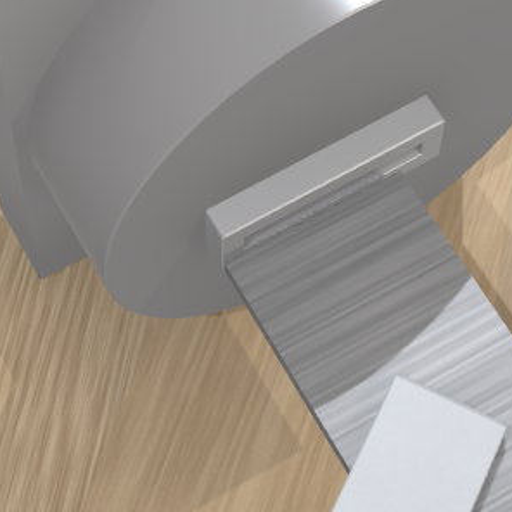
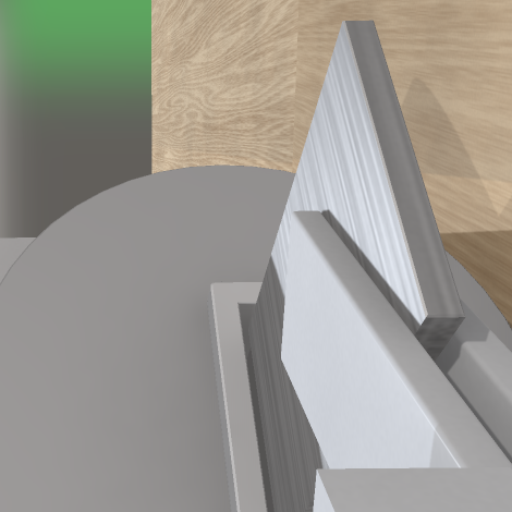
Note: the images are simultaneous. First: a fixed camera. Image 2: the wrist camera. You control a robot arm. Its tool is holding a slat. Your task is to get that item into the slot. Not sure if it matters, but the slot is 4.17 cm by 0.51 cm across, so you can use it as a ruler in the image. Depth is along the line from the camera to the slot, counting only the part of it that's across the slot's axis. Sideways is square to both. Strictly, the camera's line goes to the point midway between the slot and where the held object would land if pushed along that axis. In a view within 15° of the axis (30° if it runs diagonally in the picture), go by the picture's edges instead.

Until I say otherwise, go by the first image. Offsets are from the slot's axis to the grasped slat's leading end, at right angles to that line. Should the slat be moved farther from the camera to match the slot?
Yes
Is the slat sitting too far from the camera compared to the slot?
No
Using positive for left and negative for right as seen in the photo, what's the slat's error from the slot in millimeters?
+6.3 mm
